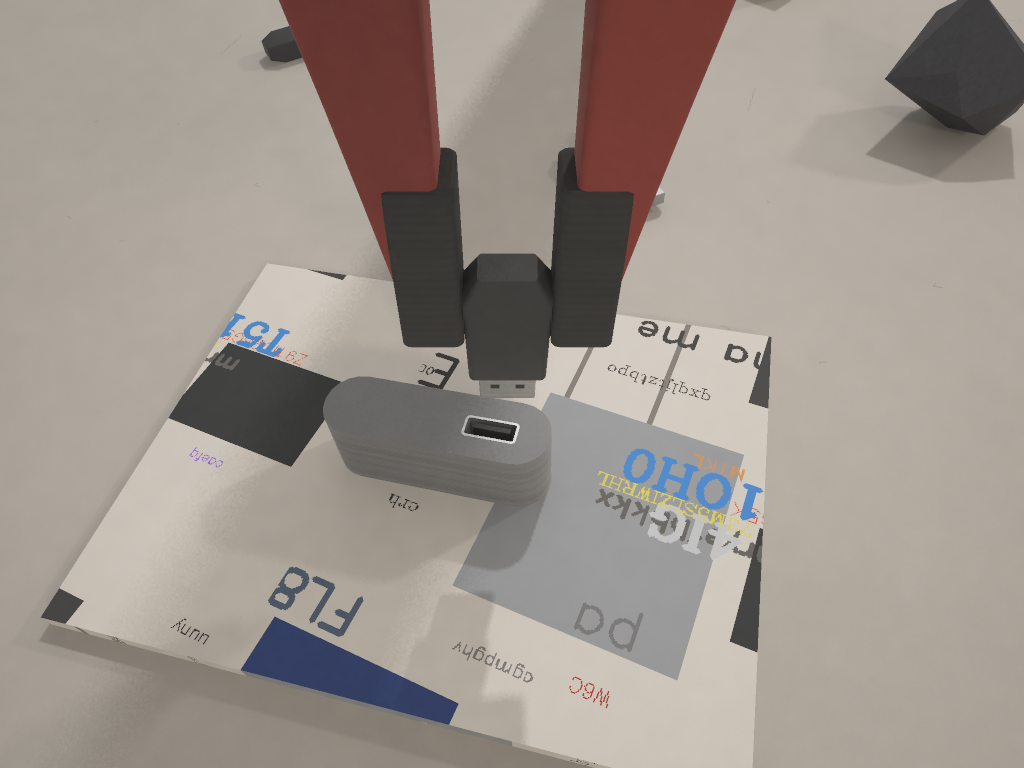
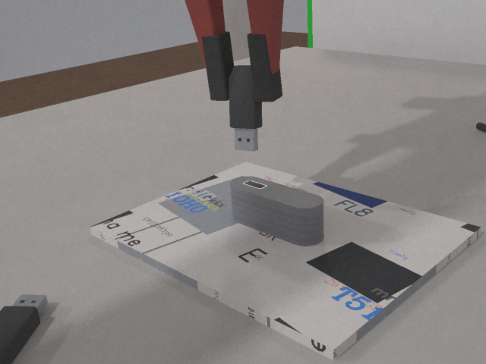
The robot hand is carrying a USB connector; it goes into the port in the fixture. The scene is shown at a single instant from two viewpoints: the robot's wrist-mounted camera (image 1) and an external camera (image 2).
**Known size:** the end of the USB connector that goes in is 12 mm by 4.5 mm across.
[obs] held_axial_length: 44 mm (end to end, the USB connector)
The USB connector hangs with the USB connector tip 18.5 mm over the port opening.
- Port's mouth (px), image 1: (490, 429)
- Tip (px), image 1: (507, 389)
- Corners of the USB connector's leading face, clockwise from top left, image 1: (480, 380), (534, 380), (534, 398), (480, 398)
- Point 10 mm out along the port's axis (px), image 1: (487, 405)
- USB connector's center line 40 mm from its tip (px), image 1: (507, 282)
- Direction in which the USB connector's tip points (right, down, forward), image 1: [0.00, 0.46, 0.89]
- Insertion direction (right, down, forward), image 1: [0.05, 0.60, 0.80]
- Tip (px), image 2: (246, 149)
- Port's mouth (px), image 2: (254, 184)
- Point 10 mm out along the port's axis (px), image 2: (253, 167)
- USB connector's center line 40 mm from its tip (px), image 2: (245, 73)
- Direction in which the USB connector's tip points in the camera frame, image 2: [0.02, 0.98, 0.21]
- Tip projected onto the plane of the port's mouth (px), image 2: (248, 182)
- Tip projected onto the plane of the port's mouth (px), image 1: (511, 435)
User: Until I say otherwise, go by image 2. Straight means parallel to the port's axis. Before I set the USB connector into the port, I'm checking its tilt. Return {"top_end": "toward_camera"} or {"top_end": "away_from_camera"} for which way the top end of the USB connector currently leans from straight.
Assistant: {"top_end": "away_from_camera"}
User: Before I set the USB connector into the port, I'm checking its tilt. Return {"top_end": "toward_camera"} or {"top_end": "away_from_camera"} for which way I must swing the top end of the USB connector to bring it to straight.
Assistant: {"top_end": "toward_camera"}
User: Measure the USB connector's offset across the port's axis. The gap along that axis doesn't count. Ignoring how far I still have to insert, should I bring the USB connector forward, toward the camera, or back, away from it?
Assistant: I should bring it forward.
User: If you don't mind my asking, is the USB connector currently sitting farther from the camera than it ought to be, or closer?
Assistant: farther
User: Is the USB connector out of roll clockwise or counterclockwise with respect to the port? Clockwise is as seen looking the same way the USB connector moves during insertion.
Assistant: Counterclockwise
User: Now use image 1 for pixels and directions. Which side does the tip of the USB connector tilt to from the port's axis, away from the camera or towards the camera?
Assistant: Away
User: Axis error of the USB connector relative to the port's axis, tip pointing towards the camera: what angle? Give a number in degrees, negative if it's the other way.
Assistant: -10
